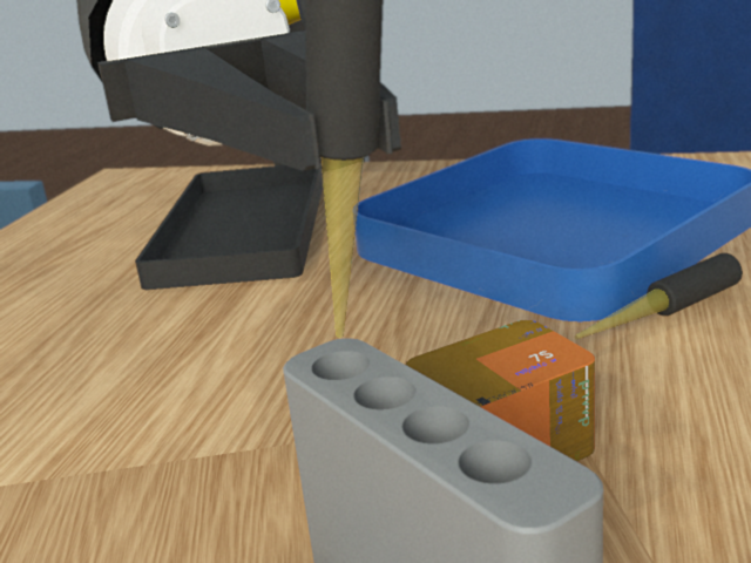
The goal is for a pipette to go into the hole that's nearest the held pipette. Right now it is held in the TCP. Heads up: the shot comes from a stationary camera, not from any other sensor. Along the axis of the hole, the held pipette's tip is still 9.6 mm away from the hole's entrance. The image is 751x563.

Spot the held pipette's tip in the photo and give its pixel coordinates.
(339, 335)
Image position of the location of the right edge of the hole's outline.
(369, 361)
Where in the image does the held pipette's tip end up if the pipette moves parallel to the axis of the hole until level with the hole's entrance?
(343, 366)
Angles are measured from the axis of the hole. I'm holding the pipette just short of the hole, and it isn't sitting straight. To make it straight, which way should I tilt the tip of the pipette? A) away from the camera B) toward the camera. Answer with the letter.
B
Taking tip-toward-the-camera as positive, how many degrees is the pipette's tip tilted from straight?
-7 degrees
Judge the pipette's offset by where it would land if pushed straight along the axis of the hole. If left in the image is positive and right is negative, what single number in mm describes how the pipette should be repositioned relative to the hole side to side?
+0.8 mm
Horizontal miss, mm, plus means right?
0.8 mm
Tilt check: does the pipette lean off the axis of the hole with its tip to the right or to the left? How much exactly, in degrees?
Left, 7°
